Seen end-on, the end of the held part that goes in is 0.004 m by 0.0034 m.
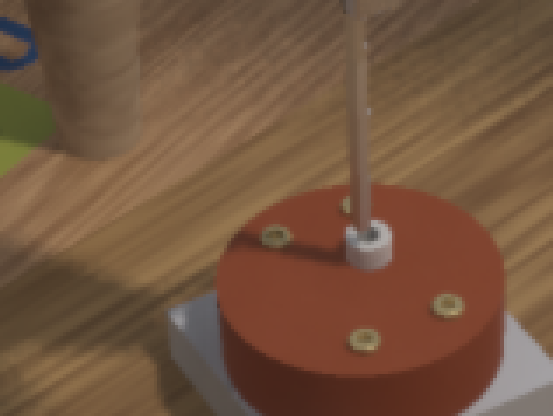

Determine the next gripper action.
Tilt the held part's rear end 4° farther from the camera, pivoting on its bottom. Shift the held part 0.12 cm right and 0.27 cm farther from the camera. Then guide it straight in.
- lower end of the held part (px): (361, 225)
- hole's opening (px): (368, 234)
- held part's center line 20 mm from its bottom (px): (358, 138)
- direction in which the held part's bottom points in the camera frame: [-0.04, 0.64, 0.77]
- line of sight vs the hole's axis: 49°
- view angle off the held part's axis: 46°
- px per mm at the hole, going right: 5.7
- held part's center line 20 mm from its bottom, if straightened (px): (357, 133)
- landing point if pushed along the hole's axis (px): (362, 245)
